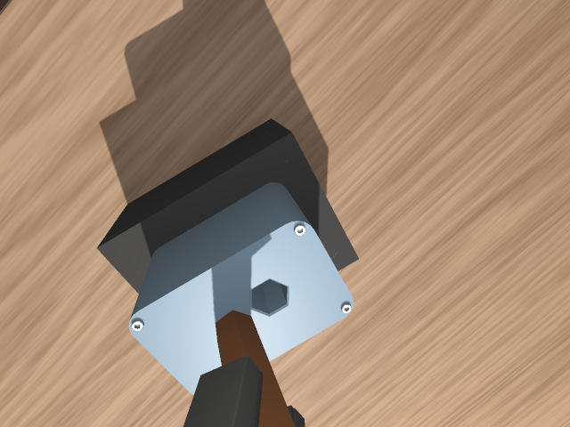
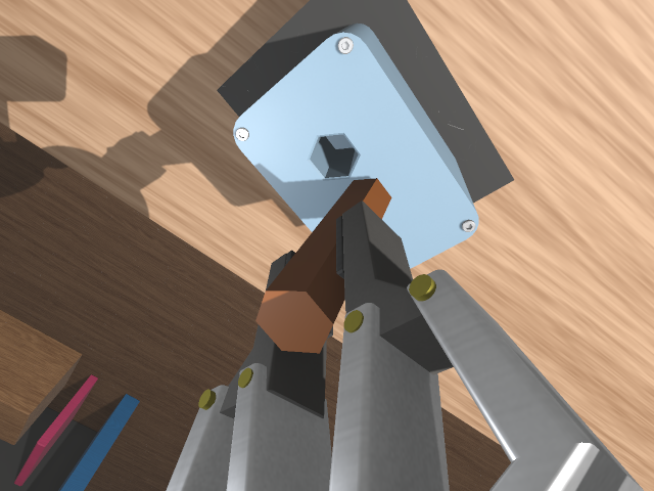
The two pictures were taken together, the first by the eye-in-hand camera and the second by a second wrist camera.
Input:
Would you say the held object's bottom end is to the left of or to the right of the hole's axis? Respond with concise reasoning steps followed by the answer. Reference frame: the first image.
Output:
Tip at [234, 328], hole at [269, 297]
Gap along the axis ≈ 4.2 mm
Pushed straight in, it lands at [233, 322]
Its miss has a component of 39.4 px left
Scale that way ≈ 2.16 px/mm
Offset = 39.4 / 2.16 = 18.2 mm
So: Left
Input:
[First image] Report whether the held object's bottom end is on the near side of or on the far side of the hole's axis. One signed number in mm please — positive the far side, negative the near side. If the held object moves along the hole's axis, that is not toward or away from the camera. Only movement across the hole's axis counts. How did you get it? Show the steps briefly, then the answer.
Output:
The first image: tip at [234, 328], hole at [269, 297]
The second image: tip at [367, 199], hole at [333, 157]
Let g be the gap along the axis, d the offset away from the first image's camera, and s the offset to the right in the first image
s ≈ -18.2 mm
In the first image it looks 9.0 mm out along the axis: 0.58 g + 0.81 d + 0.08 s = 9.0
In the second image it looks 10.2 mm out along the axis: 0.35 g - 0.53 d - 0.77 s = 10.2
Solving: g = 4.2 mm, d = 9.9 mm
So: 9.9
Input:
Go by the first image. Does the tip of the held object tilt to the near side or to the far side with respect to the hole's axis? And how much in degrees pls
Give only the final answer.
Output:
Far side, 8°
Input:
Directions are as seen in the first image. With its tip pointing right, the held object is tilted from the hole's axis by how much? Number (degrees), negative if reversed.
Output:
-6
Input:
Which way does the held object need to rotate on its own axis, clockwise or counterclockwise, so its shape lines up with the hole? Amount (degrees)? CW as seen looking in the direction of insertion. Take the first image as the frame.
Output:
Clockwise, 3°
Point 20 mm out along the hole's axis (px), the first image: [276, 325]
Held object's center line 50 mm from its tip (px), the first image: [256, 407]
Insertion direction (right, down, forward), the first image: [-0.19, -0.35, 0.92]
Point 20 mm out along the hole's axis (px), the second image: [326, 176]
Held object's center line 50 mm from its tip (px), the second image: [332, 257]
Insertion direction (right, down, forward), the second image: [0.14, -0.52, 0.84]
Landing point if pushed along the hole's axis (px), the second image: [368, 194]
